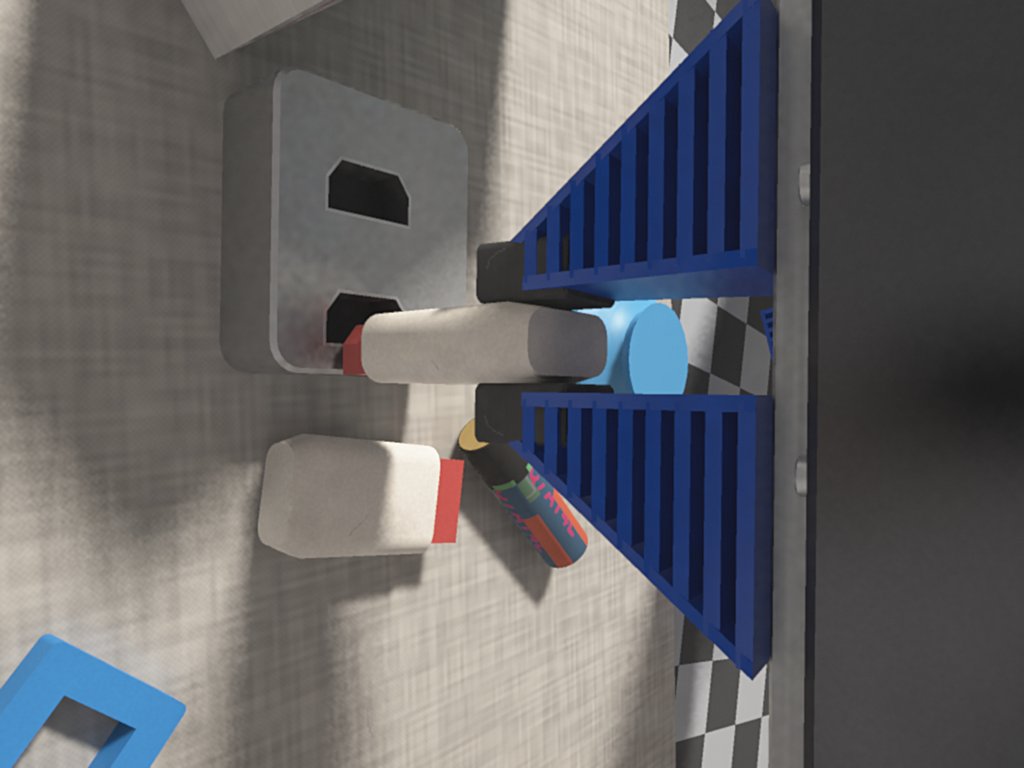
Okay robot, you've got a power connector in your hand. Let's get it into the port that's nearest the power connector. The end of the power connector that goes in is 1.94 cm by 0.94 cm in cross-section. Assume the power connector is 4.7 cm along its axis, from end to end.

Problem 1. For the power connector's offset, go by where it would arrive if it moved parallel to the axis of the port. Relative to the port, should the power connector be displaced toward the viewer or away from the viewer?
Toward the viewer
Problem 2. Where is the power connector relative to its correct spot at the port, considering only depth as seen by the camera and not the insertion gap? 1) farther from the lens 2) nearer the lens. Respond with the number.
1
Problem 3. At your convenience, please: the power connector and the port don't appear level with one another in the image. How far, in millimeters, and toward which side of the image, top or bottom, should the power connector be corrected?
Toward the top, 6.2 mm
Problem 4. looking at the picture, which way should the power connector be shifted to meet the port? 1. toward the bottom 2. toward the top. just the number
2
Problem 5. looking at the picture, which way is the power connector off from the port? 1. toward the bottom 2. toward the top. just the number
1
